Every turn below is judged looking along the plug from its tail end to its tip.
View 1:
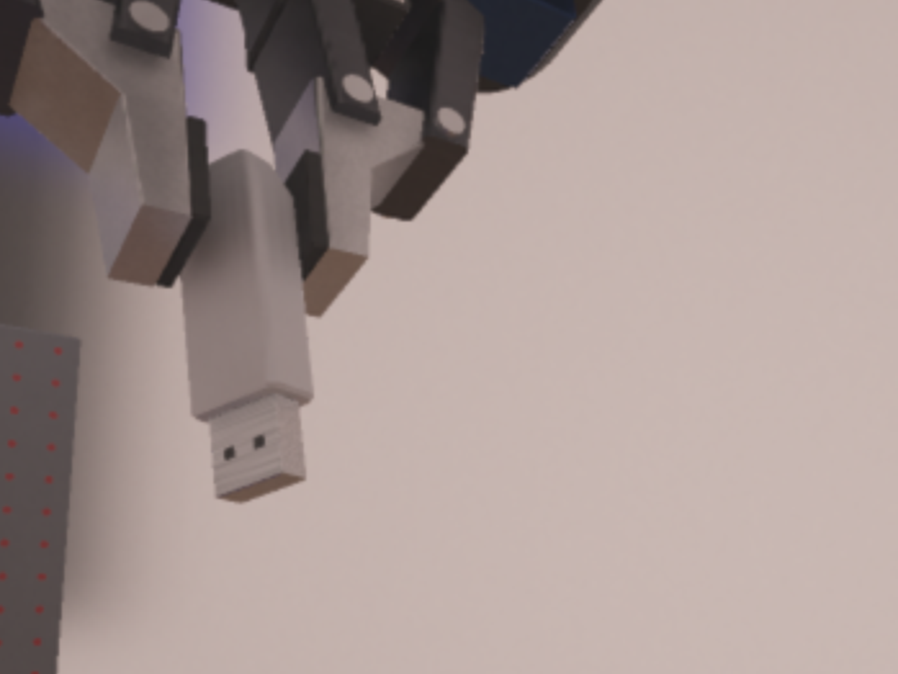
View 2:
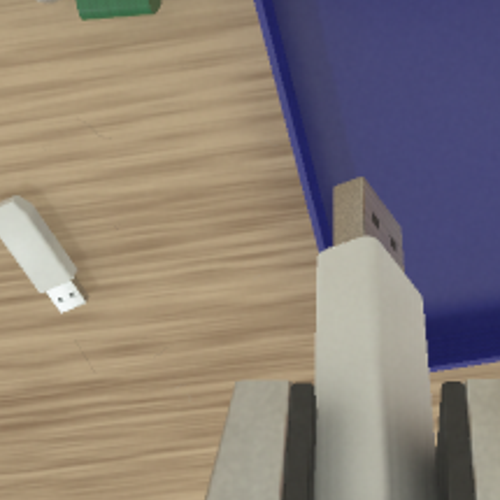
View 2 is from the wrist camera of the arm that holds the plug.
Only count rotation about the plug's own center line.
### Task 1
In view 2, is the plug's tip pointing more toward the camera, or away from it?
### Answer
Away
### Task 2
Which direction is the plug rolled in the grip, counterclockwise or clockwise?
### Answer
Counterclockwise
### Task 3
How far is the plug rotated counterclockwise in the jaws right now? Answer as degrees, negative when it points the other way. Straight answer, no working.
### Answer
26
